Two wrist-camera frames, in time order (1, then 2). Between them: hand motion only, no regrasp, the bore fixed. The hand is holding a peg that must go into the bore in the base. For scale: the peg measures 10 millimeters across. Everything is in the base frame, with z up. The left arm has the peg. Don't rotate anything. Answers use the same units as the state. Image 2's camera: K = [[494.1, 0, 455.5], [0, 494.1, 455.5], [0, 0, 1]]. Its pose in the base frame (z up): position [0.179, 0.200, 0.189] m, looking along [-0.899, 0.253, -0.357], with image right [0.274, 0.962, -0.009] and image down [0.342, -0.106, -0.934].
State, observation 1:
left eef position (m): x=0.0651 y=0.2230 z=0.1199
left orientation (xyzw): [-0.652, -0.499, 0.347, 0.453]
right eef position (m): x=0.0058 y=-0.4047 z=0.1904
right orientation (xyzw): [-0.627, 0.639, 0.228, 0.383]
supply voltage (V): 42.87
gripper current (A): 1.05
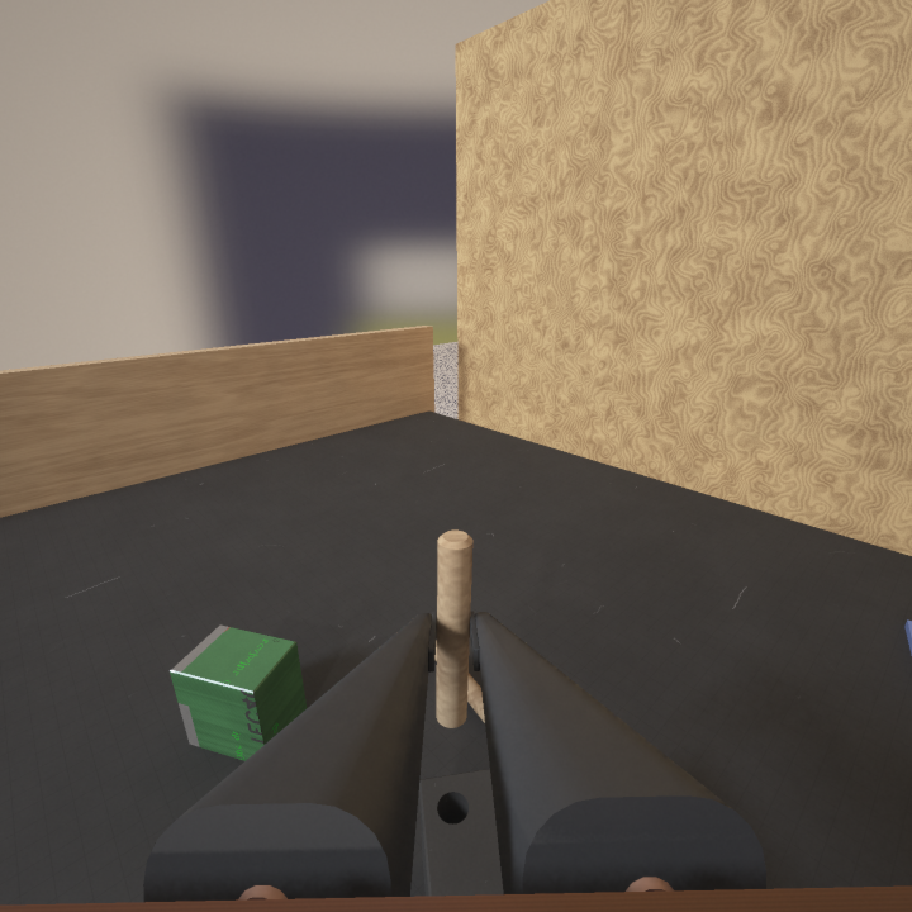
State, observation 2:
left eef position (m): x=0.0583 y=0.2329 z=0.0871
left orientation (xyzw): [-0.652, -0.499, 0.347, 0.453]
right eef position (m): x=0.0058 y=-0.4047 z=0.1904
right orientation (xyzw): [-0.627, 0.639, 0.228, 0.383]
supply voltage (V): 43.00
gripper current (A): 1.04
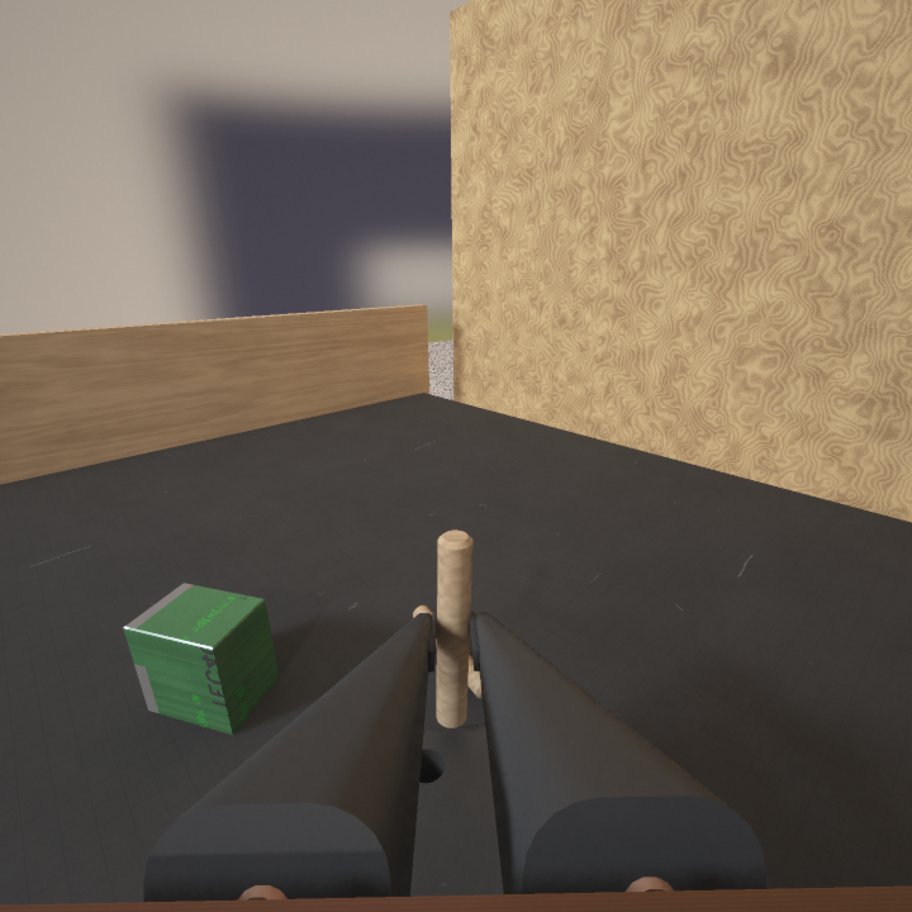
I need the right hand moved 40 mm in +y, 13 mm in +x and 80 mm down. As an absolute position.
x=0.0188 y=-0.3647 z=0.1104
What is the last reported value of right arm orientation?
[-0.627, 0.639, 0.228, 0.383]
